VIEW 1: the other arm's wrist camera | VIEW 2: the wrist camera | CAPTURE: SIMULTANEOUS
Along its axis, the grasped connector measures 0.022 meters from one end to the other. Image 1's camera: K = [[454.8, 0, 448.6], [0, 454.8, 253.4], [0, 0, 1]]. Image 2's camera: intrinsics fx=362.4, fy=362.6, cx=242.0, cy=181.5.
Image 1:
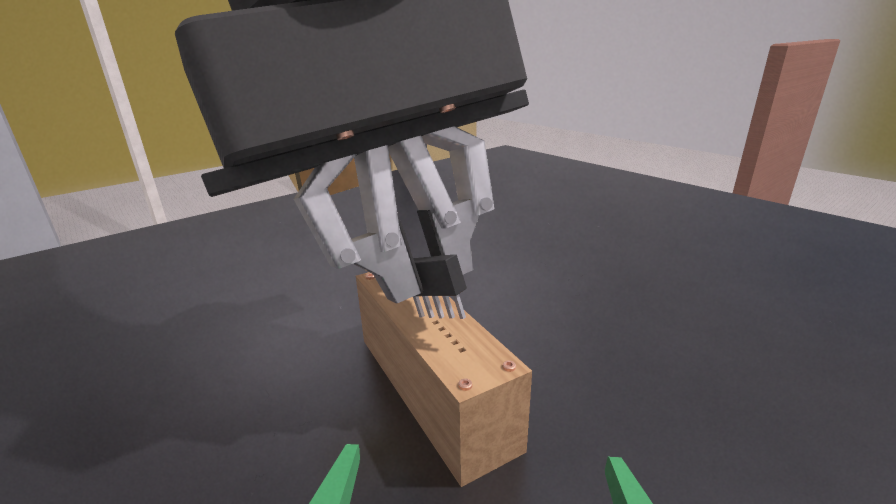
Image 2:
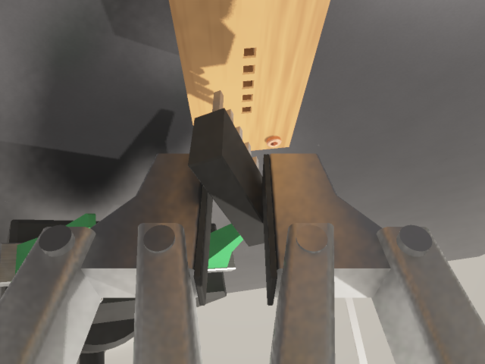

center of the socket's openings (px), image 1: [447, 335]
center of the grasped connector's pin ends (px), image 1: [441, 317]
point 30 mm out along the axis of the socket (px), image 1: [445, 264]
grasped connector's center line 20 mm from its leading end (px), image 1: [425, 266]
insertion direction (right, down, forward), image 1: [0.02, 0.90, 0.44]
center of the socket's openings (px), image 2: [247, 84]
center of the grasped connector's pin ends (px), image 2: [238, 129]
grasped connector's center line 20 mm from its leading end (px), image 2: [237, 198]
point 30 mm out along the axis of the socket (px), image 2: [266, 206]
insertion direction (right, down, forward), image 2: [-0.12, -0.91, 0.39]
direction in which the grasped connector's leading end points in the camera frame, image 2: [0.00, -0.74, 0.67]
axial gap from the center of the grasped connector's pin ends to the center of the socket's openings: 10.5 mm
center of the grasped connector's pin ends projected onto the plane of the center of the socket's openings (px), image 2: [233, 91]
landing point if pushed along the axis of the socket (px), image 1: [442, 340]

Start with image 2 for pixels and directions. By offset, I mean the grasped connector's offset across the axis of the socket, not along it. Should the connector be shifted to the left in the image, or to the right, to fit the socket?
It should be shifted to the right.

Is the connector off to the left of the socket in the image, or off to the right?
It's off to the left.

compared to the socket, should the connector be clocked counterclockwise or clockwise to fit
clockwise

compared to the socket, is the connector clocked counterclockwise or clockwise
counterclockwise

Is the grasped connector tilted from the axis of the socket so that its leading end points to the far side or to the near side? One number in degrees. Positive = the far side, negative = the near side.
19

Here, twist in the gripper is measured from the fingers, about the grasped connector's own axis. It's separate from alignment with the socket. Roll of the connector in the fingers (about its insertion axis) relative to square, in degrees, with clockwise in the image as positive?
-23°

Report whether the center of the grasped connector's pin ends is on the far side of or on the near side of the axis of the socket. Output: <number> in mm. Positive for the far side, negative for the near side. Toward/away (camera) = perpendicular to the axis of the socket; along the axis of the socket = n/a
1.7

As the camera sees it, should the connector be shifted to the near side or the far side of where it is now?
the near side

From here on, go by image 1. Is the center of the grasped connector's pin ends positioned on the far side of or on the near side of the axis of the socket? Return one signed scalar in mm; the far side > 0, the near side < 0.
-3.5
